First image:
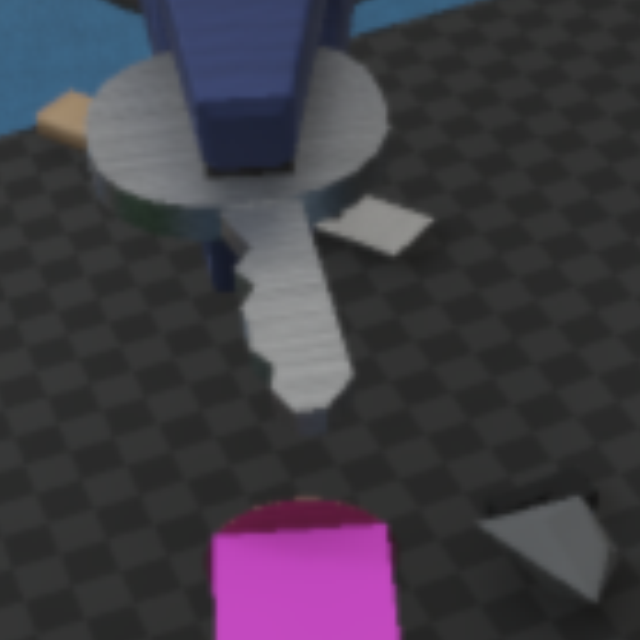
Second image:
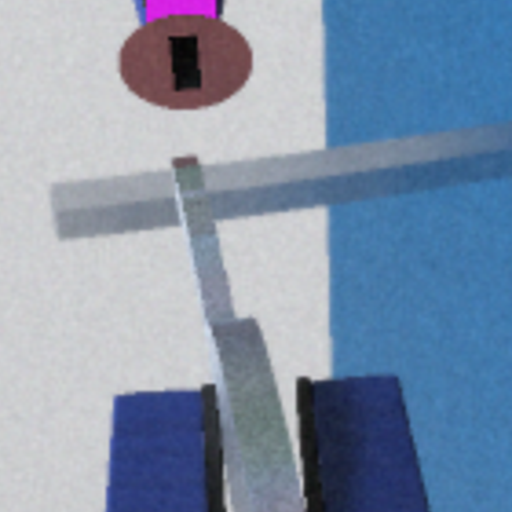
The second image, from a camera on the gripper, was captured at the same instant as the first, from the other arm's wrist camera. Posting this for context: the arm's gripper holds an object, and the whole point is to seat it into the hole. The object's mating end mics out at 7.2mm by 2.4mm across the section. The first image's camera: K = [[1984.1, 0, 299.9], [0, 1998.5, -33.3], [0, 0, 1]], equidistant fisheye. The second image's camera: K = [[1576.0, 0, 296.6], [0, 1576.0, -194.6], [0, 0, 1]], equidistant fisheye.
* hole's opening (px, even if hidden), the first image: (301, 561)
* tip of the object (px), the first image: (312, 422)
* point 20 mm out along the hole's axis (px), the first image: (286, 349)
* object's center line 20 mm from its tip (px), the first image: (269, 260)
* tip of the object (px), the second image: (184, 165)
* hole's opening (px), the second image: (185, 63)
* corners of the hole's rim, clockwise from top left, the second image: (168, 36), (197, 34), (201, 88), (174, 90)
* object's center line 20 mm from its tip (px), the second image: (219, 319)
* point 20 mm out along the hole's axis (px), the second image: (192, 220)
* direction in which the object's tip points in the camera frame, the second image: [-0.20, -0.47, 0.86]
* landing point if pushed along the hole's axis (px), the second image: (181, 73)
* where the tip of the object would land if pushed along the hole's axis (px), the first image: (322, 554)

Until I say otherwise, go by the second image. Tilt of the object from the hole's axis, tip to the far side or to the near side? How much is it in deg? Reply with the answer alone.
7° to the far side

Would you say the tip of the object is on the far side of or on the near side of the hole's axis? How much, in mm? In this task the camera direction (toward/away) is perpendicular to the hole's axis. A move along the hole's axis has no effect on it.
1.5 mm to the far side

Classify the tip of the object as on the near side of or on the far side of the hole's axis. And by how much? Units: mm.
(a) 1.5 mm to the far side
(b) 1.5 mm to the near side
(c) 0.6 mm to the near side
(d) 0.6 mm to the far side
a

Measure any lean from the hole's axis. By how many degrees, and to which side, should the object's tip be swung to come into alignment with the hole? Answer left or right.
7 degrees, right

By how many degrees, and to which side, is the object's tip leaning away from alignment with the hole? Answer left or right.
7 degrees, left

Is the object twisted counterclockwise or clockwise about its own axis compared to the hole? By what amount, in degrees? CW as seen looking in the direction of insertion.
0°

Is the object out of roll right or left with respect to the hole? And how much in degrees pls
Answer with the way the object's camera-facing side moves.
0°

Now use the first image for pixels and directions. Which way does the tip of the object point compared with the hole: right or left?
Right
